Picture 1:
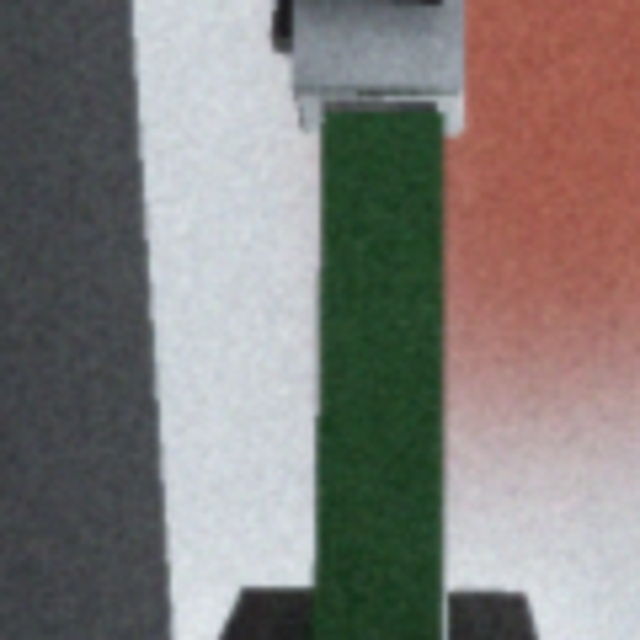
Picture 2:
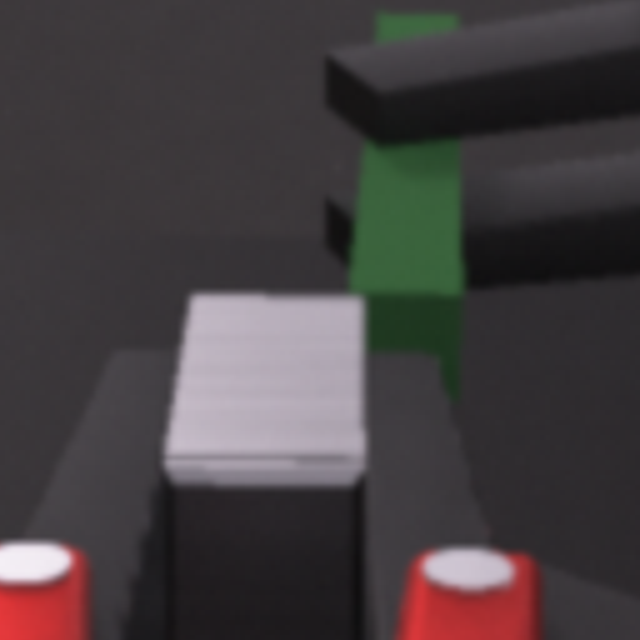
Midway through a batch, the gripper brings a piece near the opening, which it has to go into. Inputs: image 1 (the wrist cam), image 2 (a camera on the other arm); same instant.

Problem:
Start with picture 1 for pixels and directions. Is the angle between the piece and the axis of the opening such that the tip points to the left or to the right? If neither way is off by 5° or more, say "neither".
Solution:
neither
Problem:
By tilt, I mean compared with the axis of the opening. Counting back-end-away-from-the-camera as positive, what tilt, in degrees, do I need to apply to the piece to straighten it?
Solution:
3 degrees
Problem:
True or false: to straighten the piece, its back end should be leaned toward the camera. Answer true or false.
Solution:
false
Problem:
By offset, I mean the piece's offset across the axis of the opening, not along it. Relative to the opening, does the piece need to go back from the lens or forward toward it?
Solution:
Back from the lens, 9.4 mm.
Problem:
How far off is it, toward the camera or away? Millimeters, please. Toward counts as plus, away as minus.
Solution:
+9.4 mm
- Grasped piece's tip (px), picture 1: (384, 130)
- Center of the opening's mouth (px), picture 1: (379, 115)
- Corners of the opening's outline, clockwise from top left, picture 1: (317, 99), (437, 100), (438, 130), (323, 129)
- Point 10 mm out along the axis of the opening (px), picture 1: (377, 249)
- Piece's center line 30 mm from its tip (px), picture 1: (381, 576)
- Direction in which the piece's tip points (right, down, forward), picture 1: [0.02, -0.92, 0.38]
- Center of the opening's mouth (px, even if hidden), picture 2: (277, 374)
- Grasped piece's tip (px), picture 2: (404, 346)
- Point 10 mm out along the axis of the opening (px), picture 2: (281, 318)
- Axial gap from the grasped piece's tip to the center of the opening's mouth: 3.5 mm
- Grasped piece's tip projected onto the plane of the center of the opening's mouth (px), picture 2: (406, 366)
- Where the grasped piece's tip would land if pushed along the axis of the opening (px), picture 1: (385, 81)
